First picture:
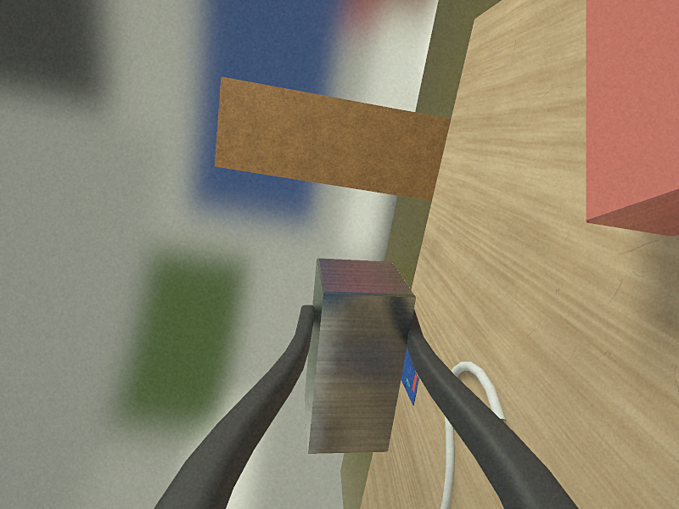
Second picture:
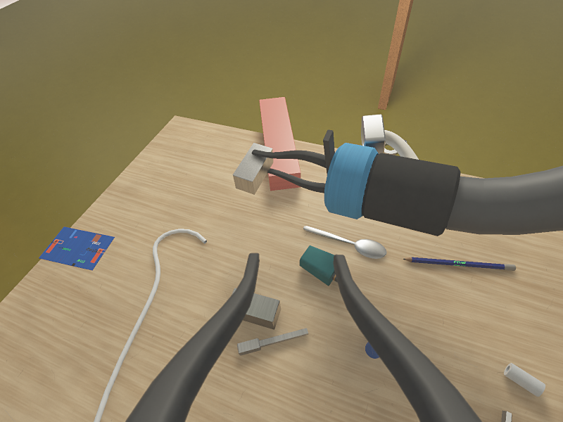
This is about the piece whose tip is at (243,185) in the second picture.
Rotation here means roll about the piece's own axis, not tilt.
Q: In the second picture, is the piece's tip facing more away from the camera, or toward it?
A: Toward

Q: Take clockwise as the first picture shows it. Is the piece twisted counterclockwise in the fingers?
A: Yes

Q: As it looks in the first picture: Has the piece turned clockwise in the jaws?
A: No
